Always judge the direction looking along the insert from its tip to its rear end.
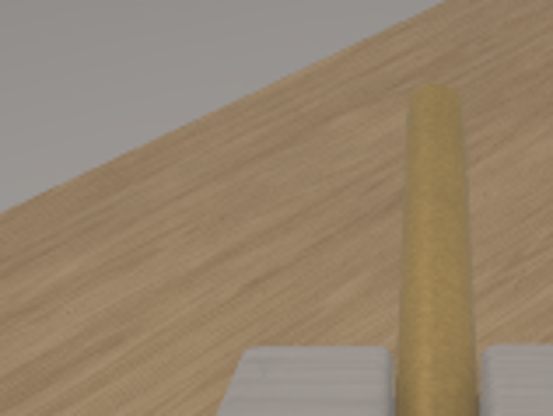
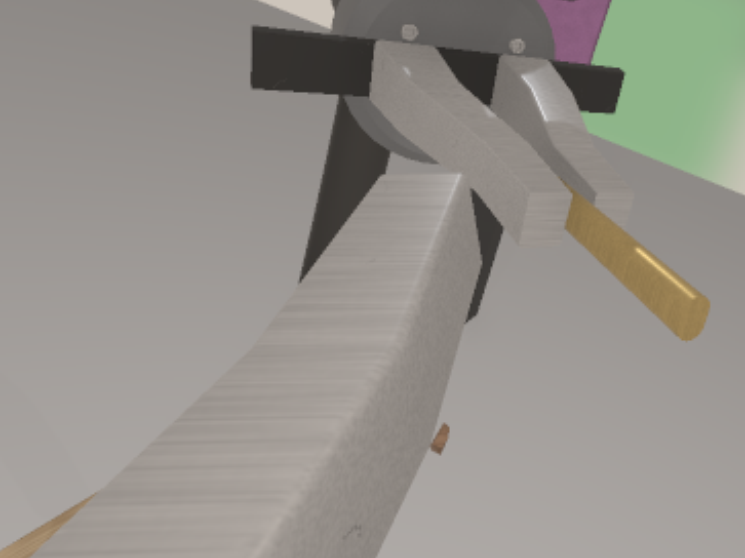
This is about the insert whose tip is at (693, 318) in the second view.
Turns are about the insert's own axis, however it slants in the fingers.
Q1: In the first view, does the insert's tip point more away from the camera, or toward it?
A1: Away
